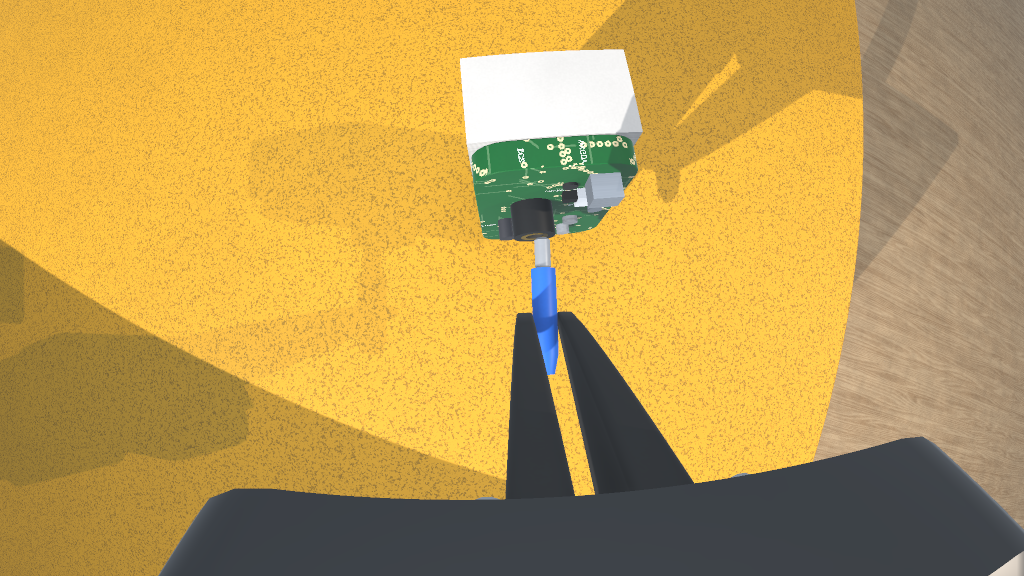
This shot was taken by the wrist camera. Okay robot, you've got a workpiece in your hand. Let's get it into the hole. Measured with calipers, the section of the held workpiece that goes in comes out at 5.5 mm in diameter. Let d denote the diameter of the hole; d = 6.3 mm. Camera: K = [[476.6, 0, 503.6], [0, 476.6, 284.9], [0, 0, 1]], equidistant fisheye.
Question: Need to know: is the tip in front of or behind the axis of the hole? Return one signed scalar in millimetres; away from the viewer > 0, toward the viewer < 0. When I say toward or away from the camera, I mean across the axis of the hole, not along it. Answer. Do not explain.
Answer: -3
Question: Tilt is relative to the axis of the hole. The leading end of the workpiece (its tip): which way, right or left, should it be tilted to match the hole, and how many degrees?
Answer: Left, 4°
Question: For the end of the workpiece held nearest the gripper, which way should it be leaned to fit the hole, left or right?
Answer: right
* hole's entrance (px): (534, 236)
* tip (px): (541, 238)
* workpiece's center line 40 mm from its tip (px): (546, 353)
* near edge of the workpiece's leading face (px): (541, 237)
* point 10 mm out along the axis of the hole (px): (537, 263)
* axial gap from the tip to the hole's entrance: 2 mm
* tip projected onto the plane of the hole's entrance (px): (541, 233)
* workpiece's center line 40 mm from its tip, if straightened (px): (554, 352)
